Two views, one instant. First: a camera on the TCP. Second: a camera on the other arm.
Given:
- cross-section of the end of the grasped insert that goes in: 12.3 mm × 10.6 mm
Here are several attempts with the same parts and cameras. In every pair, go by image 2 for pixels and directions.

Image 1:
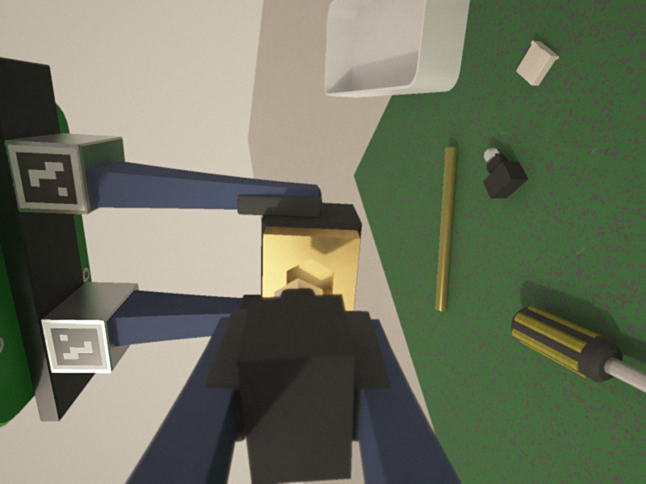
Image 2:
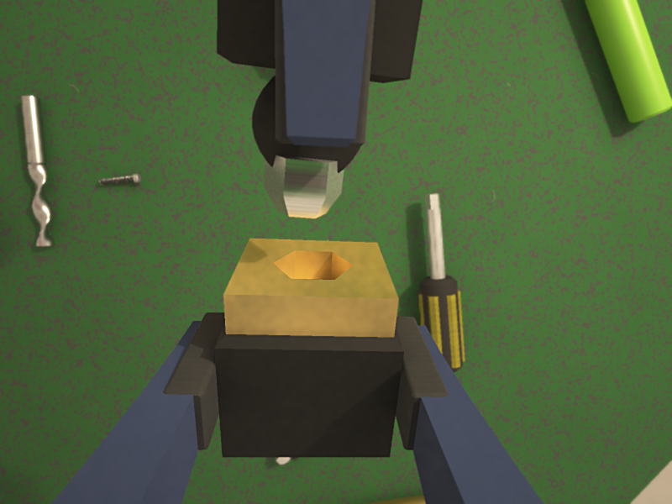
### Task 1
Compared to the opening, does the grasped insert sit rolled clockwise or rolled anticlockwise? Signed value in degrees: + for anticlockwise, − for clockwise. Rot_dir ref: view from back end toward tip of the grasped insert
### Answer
4
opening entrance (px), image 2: x=313, y=264
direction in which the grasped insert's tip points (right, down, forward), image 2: [-0.11, 0.93, 0.34]

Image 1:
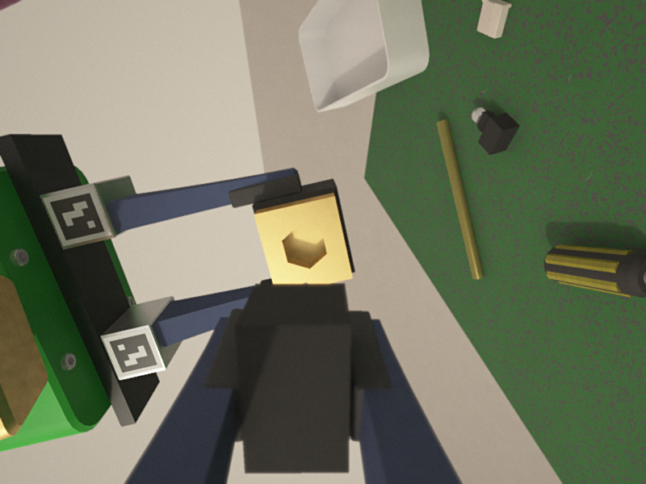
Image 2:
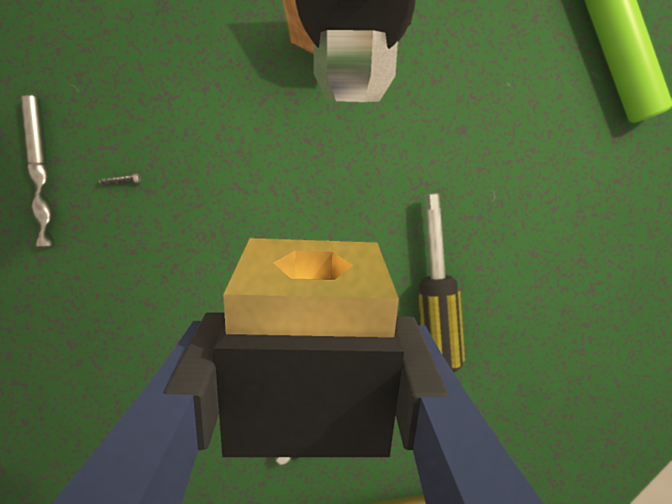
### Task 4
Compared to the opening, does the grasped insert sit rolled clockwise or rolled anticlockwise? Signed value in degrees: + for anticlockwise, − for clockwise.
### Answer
-12
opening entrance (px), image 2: x=313, y=264
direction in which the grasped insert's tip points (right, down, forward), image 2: [-0.02, 0.92, 0.39]

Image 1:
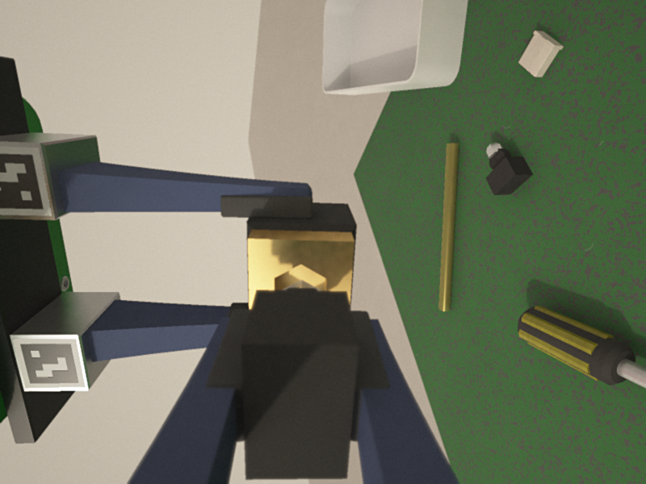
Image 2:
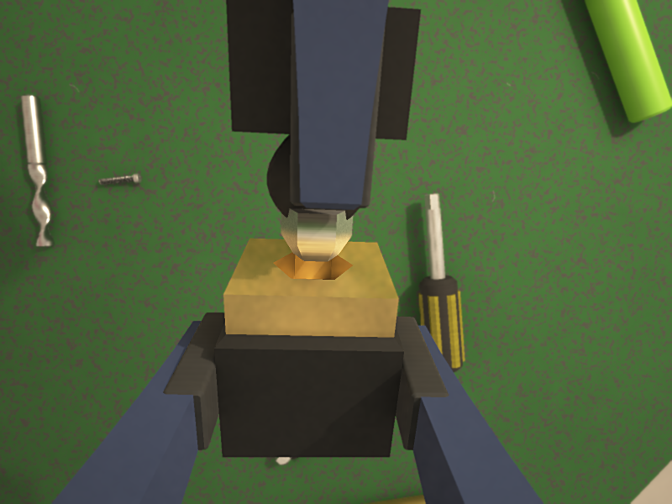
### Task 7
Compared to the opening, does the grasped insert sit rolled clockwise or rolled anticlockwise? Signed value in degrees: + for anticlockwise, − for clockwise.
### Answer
0
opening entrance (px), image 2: x=313, y=264
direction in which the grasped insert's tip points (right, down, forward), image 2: [-0.05, 0.93, 0.37]

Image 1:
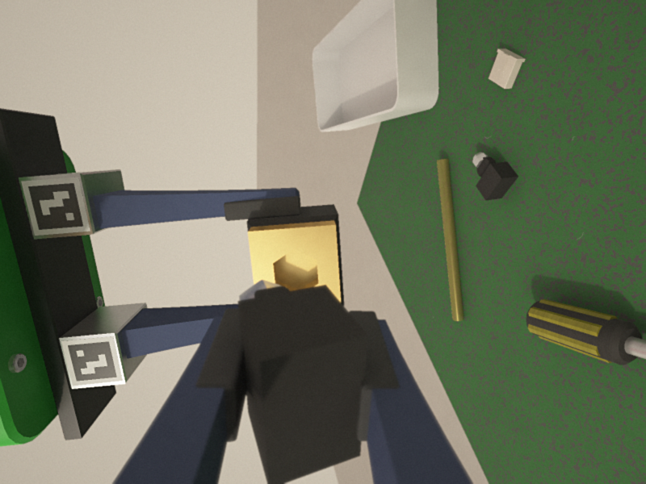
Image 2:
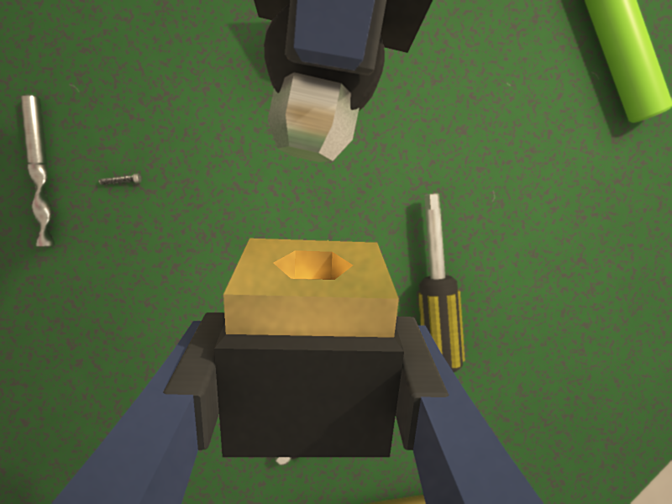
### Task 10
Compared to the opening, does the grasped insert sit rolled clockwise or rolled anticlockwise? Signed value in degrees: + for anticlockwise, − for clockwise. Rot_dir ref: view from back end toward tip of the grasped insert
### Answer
-3
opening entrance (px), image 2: x=313, y=264
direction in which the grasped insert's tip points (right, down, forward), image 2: [-0.21, 0.98, 0.03]
